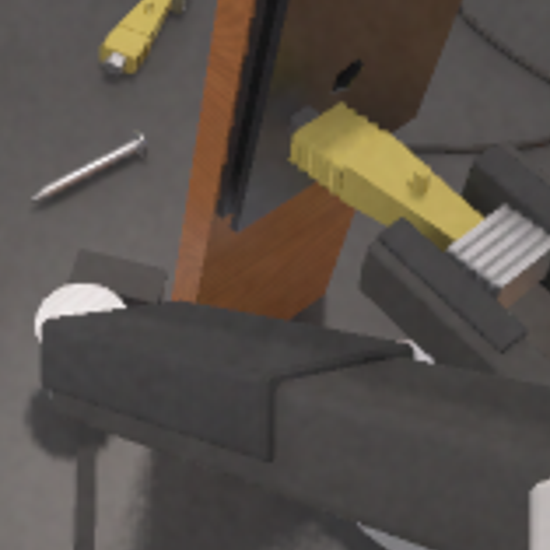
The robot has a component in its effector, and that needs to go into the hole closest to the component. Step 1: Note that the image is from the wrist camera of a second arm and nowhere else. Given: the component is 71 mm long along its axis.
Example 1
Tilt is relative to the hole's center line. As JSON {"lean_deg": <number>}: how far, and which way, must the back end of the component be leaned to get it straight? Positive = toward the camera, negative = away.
{"lean_deg": -5}

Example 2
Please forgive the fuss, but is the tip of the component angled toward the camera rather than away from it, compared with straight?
No

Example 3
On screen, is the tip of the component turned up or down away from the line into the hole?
down

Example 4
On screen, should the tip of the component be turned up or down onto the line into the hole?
up

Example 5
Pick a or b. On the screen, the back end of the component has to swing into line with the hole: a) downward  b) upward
a

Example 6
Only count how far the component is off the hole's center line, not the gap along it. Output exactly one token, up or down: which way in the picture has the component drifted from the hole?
down

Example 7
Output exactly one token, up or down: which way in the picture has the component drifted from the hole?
down
